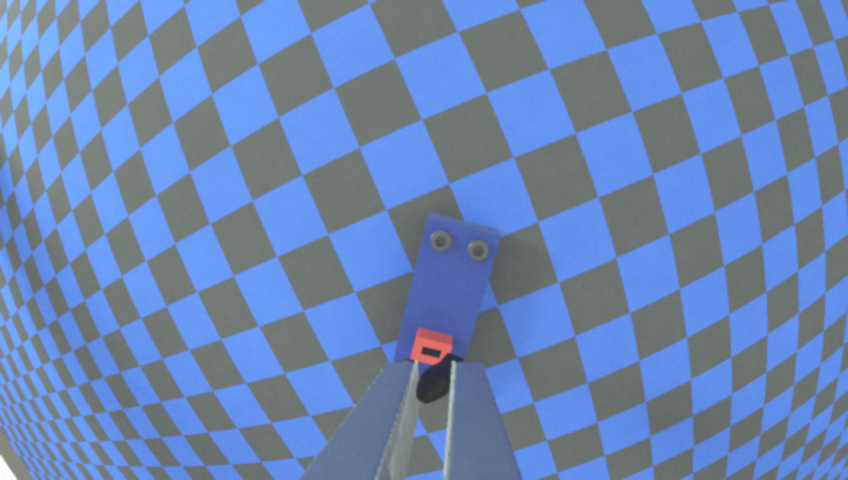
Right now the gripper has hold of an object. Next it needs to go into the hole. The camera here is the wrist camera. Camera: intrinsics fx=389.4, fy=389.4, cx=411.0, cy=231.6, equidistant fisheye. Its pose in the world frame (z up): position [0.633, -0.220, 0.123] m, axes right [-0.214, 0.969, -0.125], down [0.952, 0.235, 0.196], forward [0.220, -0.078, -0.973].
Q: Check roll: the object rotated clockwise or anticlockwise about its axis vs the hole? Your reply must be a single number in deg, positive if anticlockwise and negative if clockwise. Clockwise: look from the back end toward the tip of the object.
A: -1

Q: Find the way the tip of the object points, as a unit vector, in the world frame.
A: [0.07, 0.27, -0.96]

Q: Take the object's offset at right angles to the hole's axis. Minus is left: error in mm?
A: 7.2 mm

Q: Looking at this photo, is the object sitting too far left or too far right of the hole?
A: It's sitting too far right.

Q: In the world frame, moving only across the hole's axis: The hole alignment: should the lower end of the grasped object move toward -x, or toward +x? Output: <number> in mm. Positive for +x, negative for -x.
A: 4.1

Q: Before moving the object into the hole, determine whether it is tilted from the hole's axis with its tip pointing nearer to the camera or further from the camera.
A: Further

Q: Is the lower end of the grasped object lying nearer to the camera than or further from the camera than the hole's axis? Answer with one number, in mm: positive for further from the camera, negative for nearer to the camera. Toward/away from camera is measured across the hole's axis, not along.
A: -3.1

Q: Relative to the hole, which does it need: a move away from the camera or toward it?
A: away

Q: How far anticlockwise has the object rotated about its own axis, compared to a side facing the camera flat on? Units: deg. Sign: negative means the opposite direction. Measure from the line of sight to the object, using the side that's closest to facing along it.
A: 17

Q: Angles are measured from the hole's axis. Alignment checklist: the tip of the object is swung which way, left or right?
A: right

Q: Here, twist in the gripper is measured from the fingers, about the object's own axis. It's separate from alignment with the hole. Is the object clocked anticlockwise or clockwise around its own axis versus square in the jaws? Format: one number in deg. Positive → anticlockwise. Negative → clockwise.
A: -18

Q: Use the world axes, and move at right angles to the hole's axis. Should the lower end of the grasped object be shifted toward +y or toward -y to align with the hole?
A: -y

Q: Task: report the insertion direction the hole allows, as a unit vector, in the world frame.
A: [0.00, 0.00, -1.00]
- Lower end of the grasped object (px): [454, 358]
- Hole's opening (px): [431, 352]
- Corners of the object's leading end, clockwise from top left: [447, 352], [464, 358], [462, 364], [445, 357]
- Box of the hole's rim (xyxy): [421, 346, 441, 358]
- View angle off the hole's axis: 29°
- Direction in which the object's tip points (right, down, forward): [0.37, -0.06, 0.93]
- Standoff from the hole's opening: 7.5 mm
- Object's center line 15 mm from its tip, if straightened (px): [453, 387]
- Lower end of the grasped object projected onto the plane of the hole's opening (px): [455, 346]
